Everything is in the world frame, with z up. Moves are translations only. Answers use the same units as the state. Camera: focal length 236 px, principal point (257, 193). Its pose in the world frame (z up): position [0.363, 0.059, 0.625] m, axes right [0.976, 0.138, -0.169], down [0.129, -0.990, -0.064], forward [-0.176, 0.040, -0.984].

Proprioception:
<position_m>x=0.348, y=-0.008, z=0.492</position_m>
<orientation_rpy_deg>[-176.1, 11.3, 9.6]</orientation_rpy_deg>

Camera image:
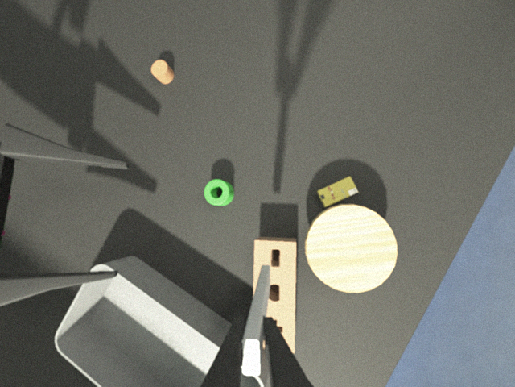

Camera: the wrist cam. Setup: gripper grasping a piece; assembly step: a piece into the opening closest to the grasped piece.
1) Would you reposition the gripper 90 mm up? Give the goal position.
x=0.348, y=-0.008, z=0.582

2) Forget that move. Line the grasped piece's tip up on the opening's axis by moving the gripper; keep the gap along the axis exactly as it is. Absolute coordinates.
x=0.352, y=0.000, z=0.492
